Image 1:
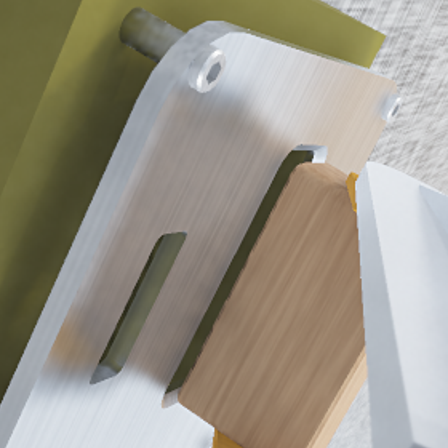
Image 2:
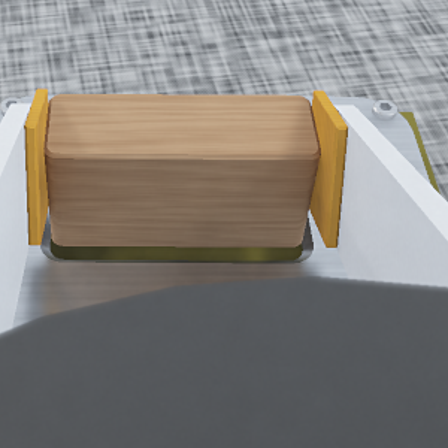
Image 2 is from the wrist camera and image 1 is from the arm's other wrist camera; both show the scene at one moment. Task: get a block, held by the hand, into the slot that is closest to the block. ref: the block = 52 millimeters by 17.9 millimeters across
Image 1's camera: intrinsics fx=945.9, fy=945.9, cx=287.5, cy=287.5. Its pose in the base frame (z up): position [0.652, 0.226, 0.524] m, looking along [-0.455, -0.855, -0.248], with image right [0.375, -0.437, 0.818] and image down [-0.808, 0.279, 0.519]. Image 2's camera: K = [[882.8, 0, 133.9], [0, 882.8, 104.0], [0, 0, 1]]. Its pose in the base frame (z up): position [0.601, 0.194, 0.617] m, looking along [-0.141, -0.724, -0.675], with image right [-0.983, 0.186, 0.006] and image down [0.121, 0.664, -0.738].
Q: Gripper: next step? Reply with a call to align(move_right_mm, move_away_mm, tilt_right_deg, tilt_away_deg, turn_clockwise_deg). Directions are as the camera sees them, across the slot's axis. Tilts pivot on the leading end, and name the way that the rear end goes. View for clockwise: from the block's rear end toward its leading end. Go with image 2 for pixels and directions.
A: align(0.0, 0.0, 0, 0, 0)
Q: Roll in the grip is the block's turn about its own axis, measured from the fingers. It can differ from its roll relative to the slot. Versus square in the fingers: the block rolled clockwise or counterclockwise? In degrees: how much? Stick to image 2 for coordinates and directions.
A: 0°
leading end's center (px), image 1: [250, 282]
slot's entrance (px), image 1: [244, 278]
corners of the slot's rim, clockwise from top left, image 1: [289, 154], [325, 155], [207, 381], [163, 403]
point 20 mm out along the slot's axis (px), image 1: [332, 334]
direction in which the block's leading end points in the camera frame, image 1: [-0.82, -0.52, 0.25]
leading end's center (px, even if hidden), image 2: [175, 215]
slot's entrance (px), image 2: [175, 219]
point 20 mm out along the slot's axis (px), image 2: [179, 154]
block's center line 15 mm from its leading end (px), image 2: [178, 166]
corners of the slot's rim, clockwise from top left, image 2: [54, 185], [293, 187], [306, 255], [48, 254]
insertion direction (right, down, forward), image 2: [-0.01, 0.74, 0.68]
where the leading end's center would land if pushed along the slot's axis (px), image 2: [175, 219]
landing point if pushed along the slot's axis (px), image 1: [244, 278]
